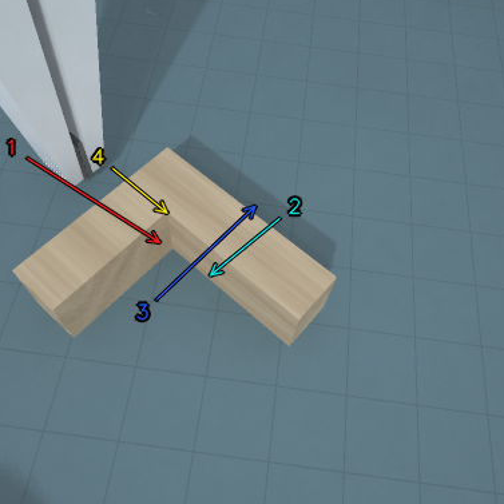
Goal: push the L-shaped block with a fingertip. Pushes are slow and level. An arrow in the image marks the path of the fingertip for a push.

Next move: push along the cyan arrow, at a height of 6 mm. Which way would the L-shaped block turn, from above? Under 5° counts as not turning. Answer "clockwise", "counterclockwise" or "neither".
clockwise
